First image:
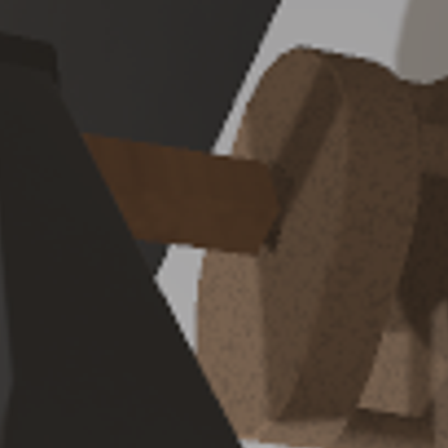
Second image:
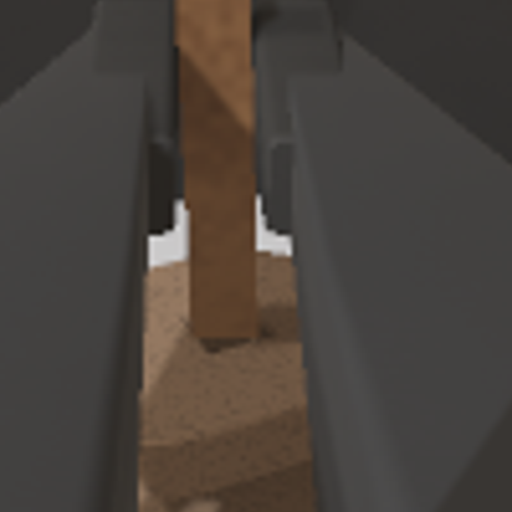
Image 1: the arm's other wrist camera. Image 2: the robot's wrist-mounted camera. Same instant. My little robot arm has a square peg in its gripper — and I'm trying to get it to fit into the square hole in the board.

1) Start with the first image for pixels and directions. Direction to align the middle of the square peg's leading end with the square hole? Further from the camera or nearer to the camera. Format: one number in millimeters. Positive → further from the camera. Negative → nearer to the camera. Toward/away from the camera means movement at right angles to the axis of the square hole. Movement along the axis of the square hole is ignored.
0

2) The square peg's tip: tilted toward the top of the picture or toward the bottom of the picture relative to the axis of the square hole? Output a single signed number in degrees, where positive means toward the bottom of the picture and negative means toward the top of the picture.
-1

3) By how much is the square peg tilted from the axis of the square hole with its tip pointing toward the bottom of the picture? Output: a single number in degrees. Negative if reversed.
-1

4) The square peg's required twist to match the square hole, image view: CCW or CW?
CCW

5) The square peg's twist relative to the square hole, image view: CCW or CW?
CW
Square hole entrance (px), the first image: (271,205)
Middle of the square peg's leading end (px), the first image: (261,209)
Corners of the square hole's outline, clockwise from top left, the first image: (269,161), (293,183), (274,250), (251,225)
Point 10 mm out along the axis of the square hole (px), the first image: (183,189)
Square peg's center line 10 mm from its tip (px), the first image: (171,195)
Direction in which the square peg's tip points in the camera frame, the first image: [0.97, 0.16, 0.17]
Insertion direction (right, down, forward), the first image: [0.97, 0.18, 0.17]
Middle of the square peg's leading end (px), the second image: (224,319)
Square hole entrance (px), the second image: (227,325)
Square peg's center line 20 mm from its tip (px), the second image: (218,158)
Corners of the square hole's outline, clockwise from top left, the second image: (182,317), (242,301), (273,334), (211,351)
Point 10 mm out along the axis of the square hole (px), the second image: (227,247)
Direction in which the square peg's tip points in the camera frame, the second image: [0.05, 0.91, 0.41]
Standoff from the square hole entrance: 1 mm
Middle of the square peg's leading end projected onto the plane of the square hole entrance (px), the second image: (224,328)
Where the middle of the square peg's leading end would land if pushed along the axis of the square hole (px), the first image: (271,210)
